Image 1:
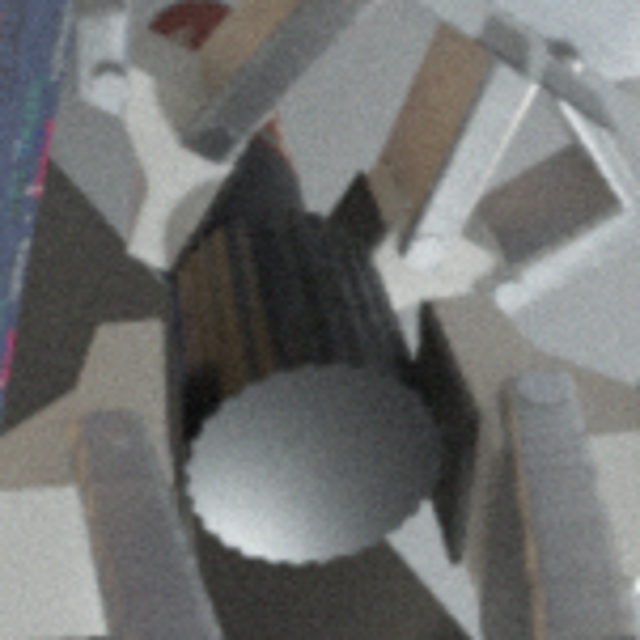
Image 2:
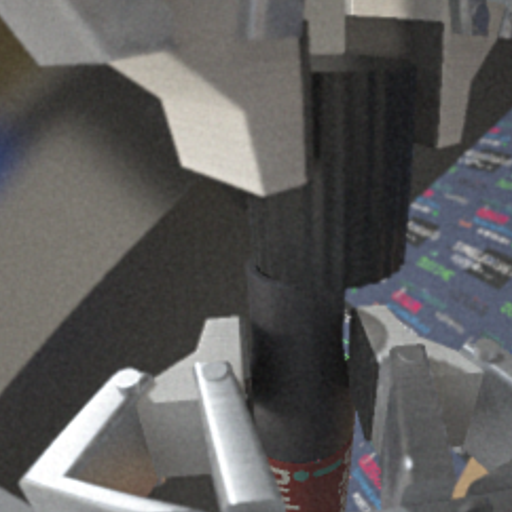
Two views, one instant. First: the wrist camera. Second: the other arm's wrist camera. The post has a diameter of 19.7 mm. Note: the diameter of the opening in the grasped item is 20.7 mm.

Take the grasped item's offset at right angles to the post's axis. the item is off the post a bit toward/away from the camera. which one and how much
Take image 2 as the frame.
toward, 12.3 mm

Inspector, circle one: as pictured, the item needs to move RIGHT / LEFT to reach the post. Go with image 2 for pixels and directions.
Left

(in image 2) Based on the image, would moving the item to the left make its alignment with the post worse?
No

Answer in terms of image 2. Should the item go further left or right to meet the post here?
left
